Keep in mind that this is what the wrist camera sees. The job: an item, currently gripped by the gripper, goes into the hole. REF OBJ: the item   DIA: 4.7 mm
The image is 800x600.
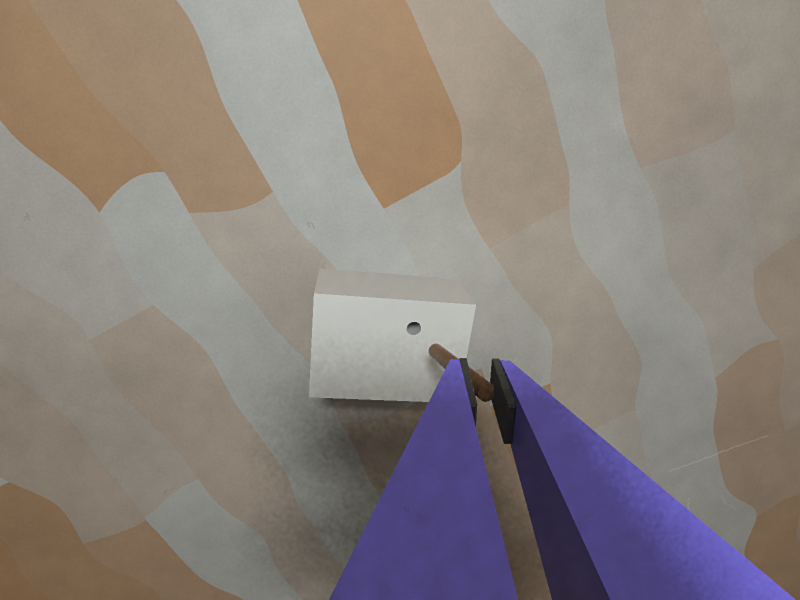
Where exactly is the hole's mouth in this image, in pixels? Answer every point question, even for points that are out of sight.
(413,328)
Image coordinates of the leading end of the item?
(435,350)
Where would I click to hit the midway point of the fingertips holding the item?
(477,375)
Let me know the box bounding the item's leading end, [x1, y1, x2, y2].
[428, 343, 442, 357]
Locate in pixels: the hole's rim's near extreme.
(411,322)
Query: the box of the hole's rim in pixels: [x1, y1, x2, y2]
[406, 321, 421, 335]
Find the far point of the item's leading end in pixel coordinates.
(437,357)
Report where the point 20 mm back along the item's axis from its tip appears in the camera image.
(463,373)
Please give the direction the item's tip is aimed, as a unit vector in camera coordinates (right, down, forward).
[-0.29, -0.19, 0.94]
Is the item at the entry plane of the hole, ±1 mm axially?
no
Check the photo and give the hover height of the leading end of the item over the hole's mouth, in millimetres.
16.8
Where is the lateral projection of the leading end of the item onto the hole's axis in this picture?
(420,351)
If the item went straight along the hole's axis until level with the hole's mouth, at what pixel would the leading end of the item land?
(426,328)
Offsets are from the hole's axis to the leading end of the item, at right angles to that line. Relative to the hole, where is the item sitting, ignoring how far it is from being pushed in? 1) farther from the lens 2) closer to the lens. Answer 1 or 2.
1
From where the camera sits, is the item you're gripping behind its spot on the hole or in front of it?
Behind
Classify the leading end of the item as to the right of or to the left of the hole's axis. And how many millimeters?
4.2 mm right
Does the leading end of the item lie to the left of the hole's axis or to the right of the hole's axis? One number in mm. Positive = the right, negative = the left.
4.2
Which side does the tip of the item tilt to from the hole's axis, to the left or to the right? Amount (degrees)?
13.5° left
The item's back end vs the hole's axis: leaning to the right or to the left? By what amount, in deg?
13.5° right
